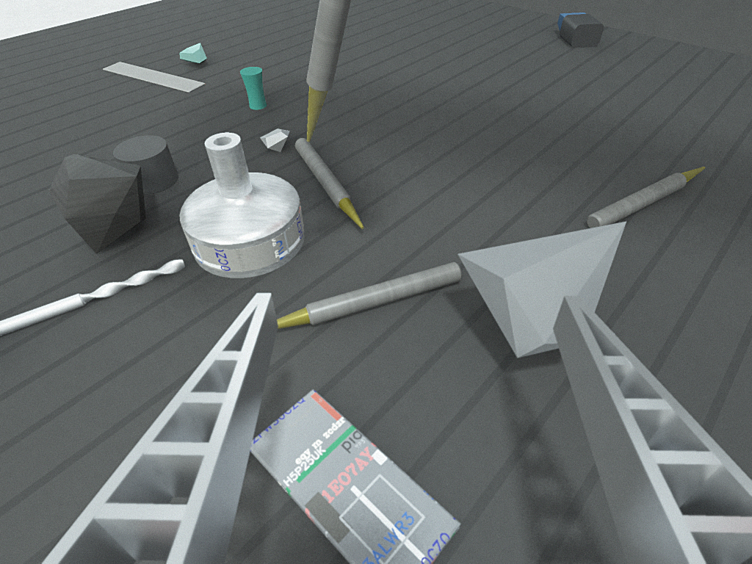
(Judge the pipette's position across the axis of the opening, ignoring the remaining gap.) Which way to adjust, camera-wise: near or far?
Far.
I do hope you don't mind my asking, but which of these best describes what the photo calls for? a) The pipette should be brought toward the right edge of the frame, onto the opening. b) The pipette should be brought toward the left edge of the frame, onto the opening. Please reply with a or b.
b
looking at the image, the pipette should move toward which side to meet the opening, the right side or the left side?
the left side
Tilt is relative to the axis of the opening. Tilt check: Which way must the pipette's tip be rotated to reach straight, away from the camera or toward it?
The tip must be rotated 11° toward the camera.
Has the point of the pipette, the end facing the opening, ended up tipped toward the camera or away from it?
Away from it
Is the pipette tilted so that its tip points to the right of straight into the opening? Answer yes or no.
no
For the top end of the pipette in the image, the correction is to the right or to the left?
left
